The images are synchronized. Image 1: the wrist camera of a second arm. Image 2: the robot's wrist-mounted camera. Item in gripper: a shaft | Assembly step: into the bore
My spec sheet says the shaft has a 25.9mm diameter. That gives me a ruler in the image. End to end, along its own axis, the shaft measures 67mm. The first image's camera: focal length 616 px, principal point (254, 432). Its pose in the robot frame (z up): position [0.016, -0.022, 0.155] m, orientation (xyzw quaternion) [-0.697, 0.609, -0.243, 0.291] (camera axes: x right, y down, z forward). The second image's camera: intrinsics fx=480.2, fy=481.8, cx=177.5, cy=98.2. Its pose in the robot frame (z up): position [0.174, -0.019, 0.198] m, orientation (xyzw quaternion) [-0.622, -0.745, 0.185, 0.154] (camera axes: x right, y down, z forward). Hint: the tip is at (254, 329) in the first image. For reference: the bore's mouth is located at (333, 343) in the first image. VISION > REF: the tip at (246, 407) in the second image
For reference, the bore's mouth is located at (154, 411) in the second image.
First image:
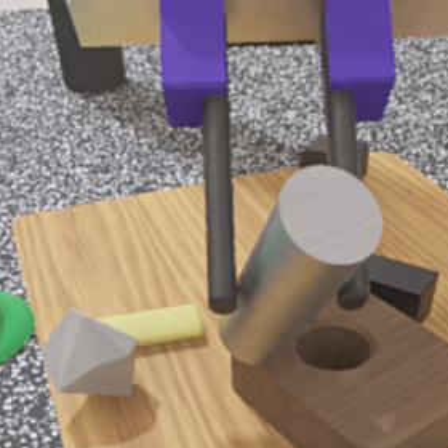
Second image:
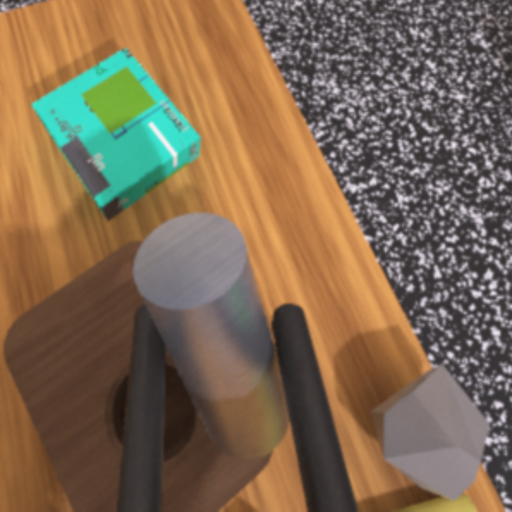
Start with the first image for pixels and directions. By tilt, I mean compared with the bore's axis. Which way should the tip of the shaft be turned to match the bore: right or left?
Right

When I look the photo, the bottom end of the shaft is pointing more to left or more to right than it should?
left

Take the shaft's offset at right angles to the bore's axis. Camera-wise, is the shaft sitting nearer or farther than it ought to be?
nearer

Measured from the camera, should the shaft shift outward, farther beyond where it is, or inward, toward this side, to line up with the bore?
Outward

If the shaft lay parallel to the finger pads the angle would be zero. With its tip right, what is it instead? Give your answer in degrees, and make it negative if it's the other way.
-15

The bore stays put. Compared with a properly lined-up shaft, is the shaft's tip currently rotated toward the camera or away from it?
The tip is rotated 29° away from the camera.

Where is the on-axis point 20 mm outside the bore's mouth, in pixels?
(337, 293)

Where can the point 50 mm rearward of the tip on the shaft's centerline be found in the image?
(306, 252)

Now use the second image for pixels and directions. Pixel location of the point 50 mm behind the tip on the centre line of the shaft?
(206, 304)

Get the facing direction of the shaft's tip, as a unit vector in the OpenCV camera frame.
[0.26, 0.82, 0.51]

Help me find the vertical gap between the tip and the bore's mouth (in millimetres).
8 mm

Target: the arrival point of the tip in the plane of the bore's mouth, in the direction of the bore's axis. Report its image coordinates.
(242, 405)

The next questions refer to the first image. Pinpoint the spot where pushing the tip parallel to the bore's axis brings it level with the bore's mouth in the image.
(255, 348)
